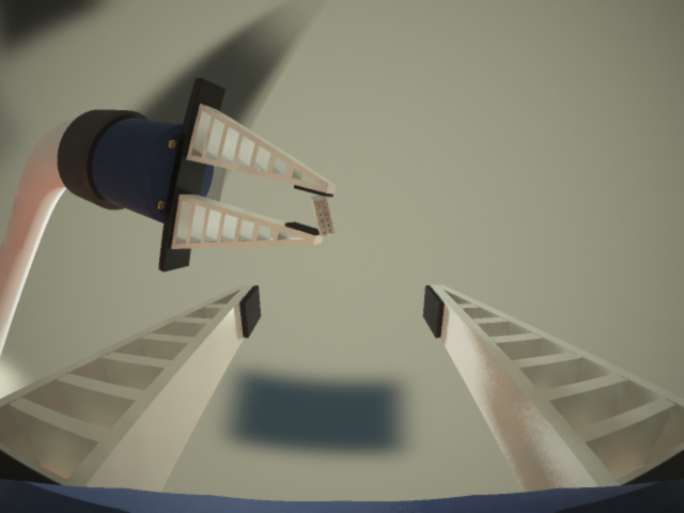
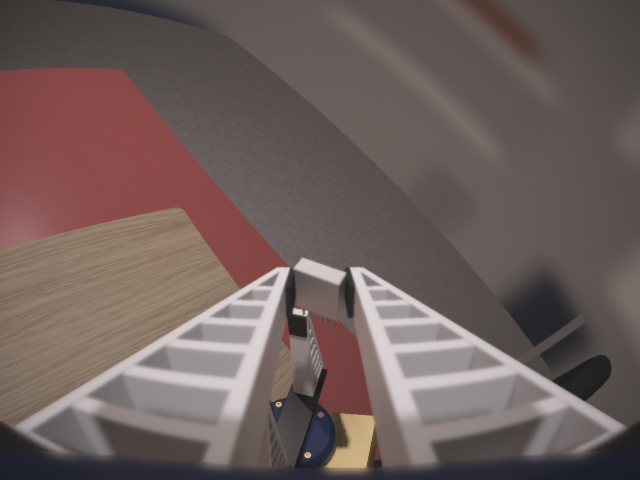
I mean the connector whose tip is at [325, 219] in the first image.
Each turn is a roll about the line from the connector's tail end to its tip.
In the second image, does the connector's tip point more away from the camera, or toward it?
away
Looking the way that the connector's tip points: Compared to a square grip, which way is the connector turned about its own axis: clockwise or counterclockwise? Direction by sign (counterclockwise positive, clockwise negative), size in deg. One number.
-27
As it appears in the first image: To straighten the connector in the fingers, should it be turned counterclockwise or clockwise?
clockwise
